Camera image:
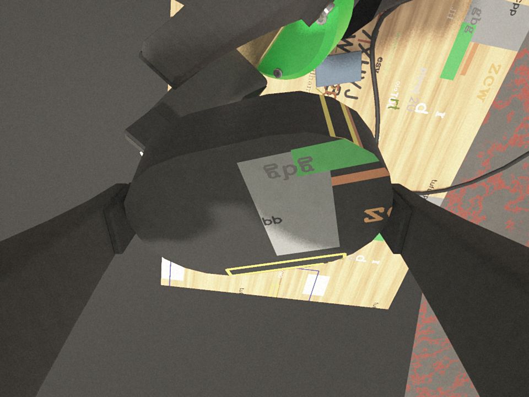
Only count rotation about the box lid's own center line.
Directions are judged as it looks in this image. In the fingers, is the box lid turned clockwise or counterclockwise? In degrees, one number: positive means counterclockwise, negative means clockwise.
15
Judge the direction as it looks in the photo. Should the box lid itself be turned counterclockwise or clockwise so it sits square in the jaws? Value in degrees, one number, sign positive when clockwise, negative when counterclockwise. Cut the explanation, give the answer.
15
